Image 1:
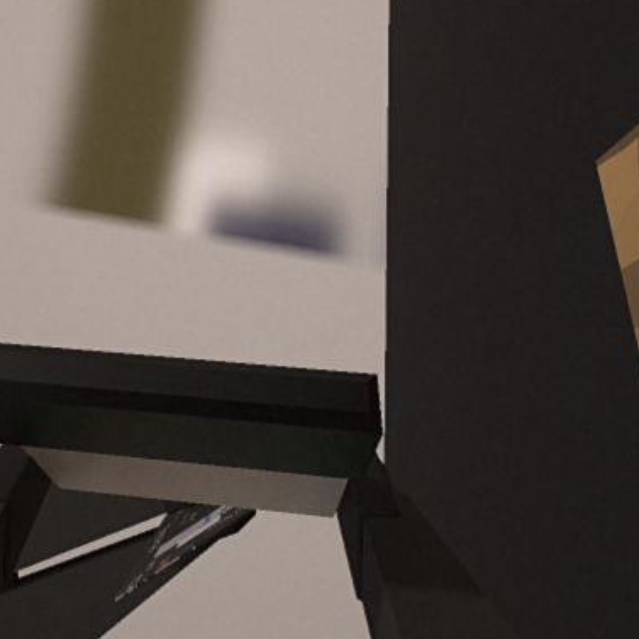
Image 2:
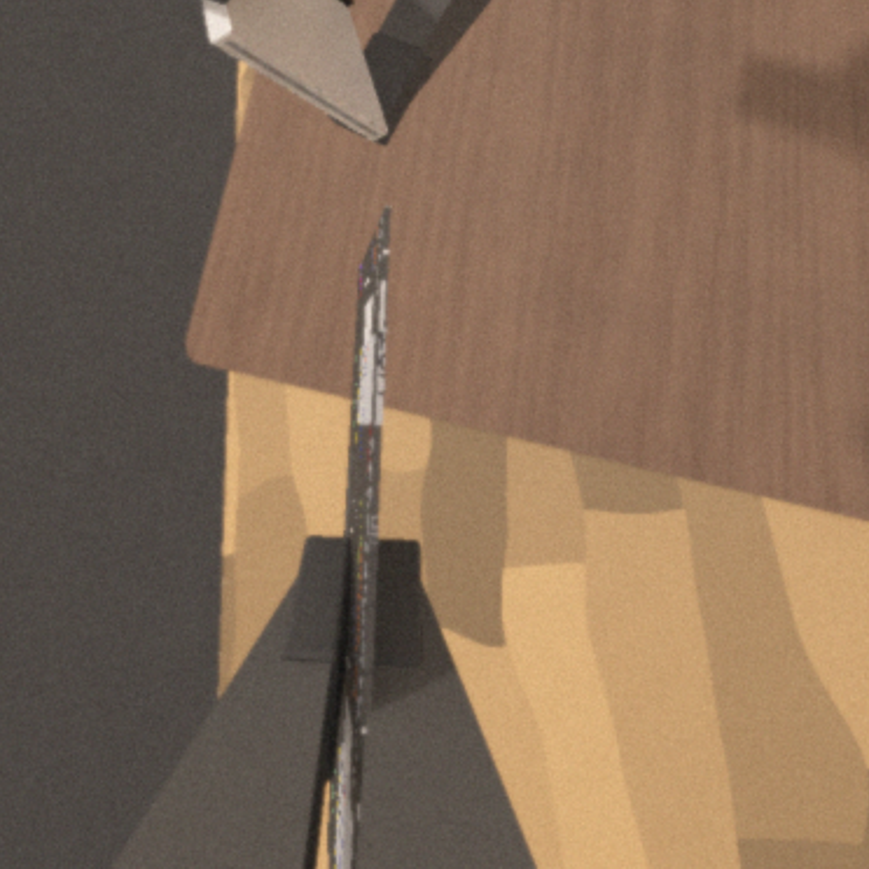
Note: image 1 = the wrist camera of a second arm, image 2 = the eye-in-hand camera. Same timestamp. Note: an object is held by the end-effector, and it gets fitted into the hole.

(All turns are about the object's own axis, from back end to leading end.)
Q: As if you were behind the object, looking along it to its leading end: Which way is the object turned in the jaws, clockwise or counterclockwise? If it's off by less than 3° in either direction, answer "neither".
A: clockwise

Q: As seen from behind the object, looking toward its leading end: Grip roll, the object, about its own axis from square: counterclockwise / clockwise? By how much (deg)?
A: clockwise, 6.9°

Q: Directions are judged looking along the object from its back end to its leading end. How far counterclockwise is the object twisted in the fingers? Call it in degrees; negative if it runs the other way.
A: -6.9

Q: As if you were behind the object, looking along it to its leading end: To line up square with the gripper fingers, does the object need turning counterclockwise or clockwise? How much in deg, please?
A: counterclockwise, 6.9°
